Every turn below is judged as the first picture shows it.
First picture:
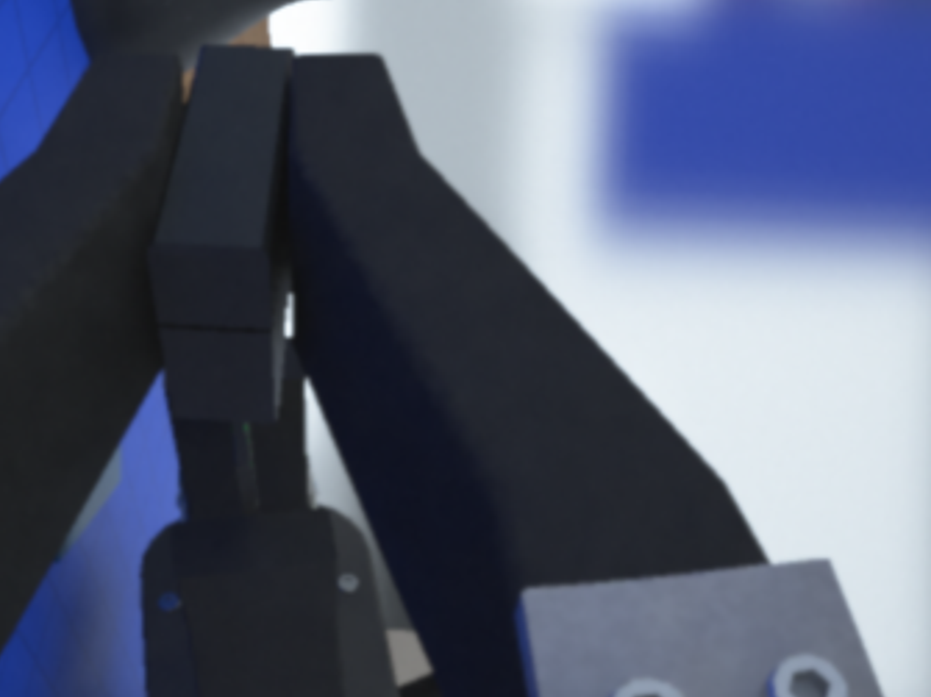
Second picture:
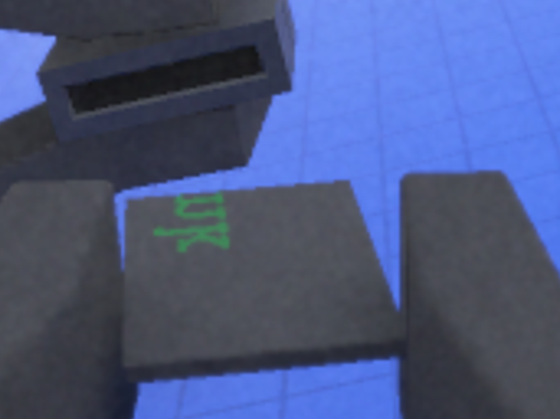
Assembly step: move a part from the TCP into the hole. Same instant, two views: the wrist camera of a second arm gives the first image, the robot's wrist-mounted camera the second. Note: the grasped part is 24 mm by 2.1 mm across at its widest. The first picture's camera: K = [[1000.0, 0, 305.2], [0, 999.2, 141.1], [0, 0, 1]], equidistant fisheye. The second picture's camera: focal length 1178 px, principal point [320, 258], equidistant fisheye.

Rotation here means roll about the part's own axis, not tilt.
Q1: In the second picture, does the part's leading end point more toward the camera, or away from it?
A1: away
